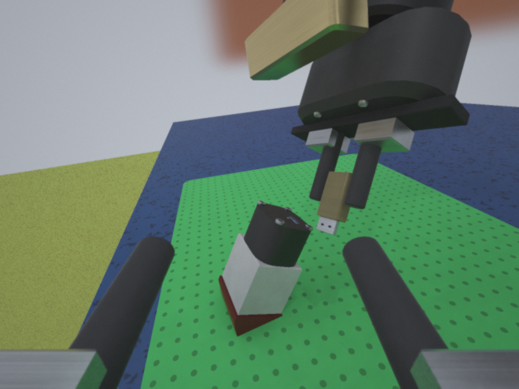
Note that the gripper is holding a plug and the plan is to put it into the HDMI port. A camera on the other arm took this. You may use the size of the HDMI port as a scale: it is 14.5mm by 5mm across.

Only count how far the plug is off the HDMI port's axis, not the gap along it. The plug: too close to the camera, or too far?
Too close

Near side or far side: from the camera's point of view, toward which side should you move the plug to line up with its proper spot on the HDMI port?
Far side

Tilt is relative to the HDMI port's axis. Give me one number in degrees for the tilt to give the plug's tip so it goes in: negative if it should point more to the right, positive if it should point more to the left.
+8°

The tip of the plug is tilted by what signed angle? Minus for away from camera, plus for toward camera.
+15°

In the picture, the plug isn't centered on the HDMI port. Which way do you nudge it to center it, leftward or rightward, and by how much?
Leftward, 23.4 mm

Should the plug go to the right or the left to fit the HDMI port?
It should go to the left.

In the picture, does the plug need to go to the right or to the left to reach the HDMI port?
It needs to go to the left.
